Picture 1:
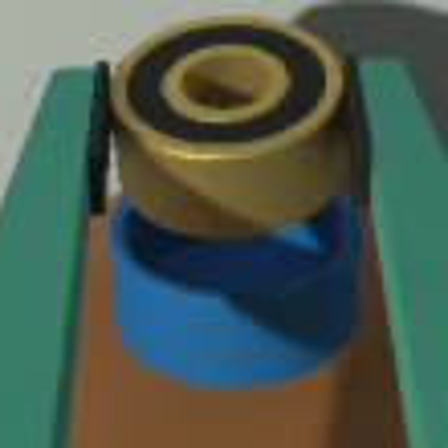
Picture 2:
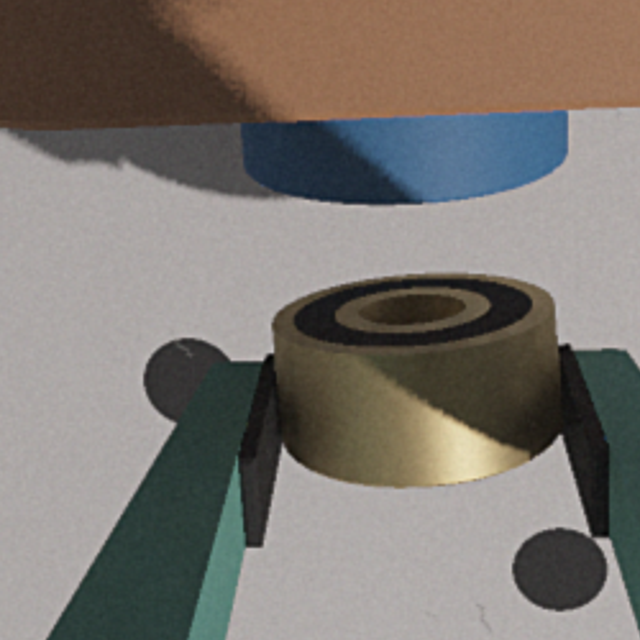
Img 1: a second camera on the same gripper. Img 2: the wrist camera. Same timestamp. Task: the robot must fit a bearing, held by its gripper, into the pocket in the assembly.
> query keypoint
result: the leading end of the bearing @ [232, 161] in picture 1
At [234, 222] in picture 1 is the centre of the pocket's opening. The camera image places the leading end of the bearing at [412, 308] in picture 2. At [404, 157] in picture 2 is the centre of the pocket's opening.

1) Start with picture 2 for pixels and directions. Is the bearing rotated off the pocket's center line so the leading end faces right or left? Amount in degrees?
Left, 2°
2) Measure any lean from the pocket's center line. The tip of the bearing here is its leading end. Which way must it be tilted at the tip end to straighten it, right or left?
right
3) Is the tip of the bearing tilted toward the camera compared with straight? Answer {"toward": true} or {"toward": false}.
{"toward": false}
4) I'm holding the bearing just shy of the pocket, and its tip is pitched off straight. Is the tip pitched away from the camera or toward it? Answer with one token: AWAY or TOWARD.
AWAY
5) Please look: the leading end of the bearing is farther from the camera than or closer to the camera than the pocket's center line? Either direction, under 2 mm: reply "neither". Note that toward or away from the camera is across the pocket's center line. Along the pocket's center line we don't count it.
Closer
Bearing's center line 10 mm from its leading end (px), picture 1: [226, 84]
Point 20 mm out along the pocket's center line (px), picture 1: [229, 63]
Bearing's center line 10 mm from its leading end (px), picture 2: [421, 423]
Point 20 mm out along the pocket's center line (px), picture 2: [414, 367]
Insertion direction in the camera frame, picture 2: [-0.06, -0.98, -0.21]
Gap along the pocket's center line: 11.7 mm
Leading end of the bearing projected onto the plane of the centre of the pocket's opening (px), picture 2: [405, 176]
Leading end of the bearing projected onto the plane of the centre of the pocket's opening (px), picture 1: [234, 253]
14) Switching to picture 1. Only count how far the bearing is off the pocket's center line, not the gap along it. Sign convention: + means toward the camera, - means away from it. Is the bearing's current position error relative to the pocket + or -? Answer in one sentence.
The error is +.
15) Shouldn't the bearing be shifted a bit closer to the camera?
No
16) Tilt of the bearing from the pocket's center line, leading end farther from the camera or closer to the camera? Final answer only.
Farther
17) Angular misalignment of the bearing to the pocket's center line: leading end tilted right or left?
Right
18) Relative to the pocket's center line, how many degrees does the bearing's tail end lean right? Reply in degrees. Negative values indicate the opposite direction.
-2
